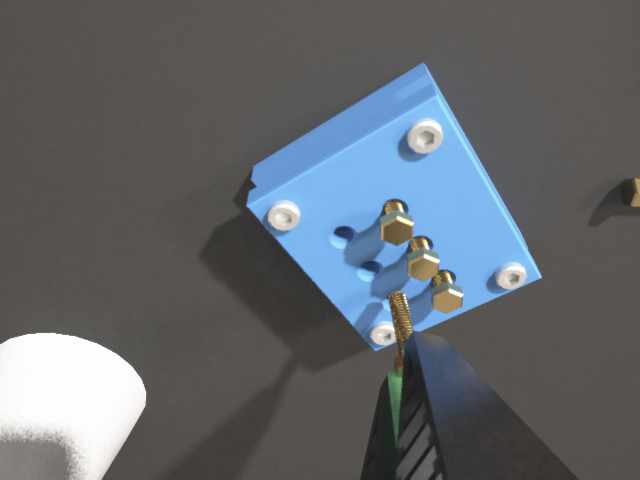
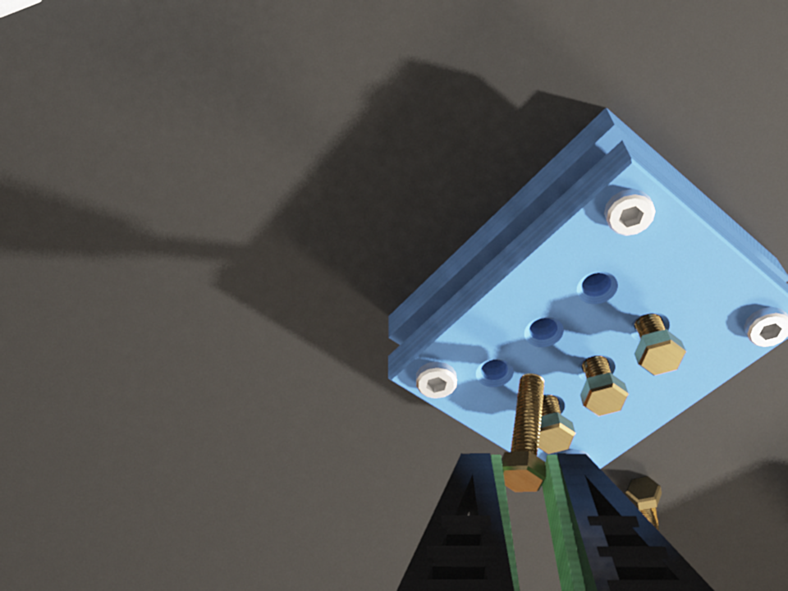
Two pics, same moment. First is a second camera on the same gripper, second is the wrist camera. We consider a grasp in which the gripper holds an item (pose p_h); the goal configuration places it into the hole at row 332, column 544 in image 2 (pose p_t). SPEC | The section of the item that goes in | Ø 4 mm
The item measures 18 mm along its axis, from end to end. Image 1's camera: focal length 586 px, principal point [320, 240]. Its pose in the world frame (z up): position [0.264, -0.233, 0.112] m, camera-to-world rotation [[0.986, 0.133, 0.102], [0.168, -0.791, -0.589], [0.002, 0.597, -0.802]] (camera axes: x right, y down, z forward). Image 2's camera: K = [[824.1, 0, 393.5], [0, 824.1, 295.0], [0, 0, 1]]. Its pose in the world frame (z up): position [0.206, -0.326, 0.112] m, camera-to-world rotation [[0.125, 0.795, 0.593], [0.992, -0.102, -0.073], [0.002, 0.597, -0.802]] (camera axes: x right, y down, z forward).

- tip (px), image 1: [396, 295]
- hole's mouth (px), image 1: [370, 271]
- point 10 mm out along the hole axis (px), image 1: [373, 302]
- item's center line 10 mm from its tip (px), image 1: [404, 335]
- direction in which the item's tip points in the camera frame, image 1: [-0.09, -0.77, 0.63]
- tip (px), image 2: [532, 380]
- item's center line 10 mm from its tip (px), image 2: [526, 432]
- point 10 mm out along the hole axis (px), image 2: [554, 375]
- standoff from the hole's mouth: 4.1 mm
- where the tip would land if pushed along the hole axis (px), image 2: [528, 363]
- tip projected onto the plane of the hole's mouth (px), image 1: [394, 283]
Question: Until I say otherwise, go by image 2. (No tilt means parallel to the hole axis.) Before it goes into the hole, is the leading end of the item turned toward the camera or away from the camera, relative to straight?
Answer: toward
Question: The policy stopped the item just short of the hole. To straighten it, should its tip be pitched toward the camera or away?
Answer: Its tip should be pitched away from the camera.
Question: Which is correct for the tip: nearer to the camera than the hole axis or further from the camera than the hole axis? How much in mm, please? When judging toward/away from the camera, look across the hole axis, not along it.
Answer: 5.7 mm further
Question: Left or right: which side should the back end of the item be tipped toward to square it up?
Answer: Right
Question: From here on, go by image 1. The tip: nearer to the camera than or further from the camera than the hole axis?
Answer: further
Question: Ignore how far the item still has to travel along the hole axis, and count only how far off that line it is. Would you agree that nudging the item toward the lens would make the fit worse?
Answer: No
